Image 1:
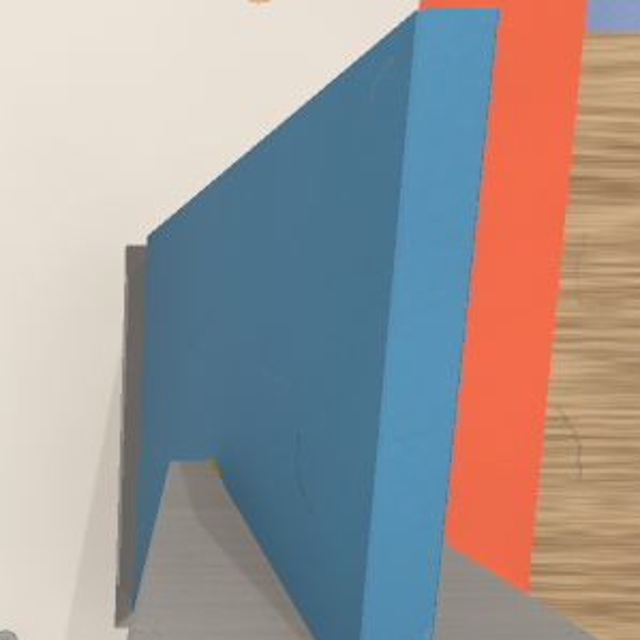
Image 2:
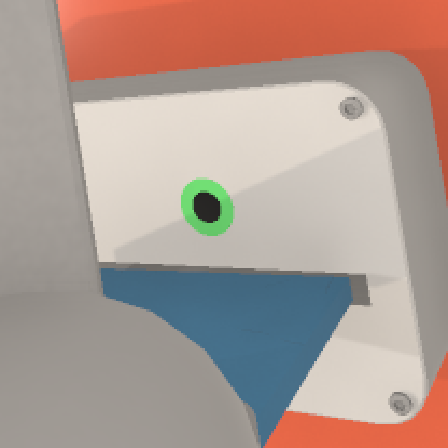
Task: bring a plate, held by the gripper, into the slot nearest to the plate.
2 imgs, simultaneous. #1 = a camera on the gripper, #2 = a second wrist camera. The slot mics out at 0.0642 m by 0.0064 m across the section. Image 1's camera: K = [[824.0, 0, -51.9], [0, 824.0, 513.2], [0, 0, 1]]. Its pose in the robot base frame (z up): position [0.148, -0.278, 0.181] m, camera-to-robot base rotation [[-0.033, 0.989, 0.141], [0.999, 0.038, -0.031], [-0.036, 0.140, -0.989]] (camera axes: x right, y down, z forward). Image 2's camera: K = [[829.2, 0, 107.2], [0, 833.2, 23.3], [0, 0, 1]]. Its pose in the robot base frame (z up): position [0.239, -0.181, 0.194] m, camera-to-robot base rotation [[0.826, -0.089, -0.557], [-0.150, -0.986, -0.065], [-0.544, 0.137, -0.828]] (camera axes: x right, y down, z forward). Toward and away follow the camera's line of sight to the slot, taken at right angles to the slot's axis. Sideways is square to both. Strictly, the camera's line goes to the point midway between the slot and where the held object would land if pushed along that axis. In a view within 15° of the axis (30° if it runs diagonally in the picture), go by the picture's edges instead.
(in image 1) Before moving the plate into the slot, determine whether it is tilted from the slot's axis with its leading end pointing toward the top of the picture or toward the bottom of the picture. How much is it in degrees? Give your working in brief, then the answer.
Leading end at (153, 436)
50 mm back along its center line: (247, 475)
If it were straight, that would be at (255, 458)
The difference has a component of 17.1 px toward the bottom of the picture
At about 9.71 px/mm, that's 17.1 / 9.71 = 1.8 mm
Its tail end leans asin(1.8 / 50) = 2° that way, so its leading end points toward the top of the picture
=> Up, 2°
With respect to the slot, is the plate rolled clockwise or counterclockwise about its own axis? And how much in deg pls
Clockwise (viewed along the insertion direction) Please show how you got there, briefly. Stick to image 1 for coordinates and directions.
Across its leading end, its midline runs from (145, 620) to (161, 236)
Matched to the slot, that would run from (145, 620) to (161, 236)
So it's rolled about 0°
=> 0°
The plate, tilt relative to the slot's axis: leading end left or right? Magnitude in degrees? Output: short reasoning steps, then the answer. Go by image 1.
Leading end at (153, 436)
50 mm back along its center line: (247, 475)
If it were straight, that would be at (255, 458)
The difference has a component of 7.0 px left
At about 9.84 px/mm, that's 7.0 / 9.84 = 0.7 mm
Its tail end leans asin(0.7 / 50) = 1° that way, so its leading end points right
=> Right, 1°
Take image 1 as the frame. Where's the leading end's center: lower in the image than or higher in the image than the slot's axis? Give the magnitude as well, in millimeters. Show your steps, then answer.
Leading end at (153, 436), slot at (139, 442)
Gap along the axis ≈ 4.0 mm
Pushed straight in, it lands at (148, 434)
Its miss has a component of 8.1 px toward the top of the picture
Scale that way ≈ 5.98 px/mm
Offset = 8.1 / 5.98 = 1.4 mm
=> Higher, 1.4 mm
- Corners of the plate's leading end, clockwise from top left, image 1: (146, 236), (176, 235), (159, 620), (131, 620)
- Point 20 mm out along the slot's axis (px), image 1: (165, 450)
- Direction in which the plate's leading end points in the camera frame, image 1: [0.05, -0.17, 0.98]
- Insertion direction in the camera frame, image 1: [0.04, -0.14, 0.99]
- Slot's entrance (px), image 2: (219, 281)
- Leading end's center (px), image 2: (204, 282)
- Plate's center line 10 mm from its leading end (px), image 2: (184, 302)
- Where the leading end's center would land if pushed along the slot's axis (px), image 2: (213, 274)
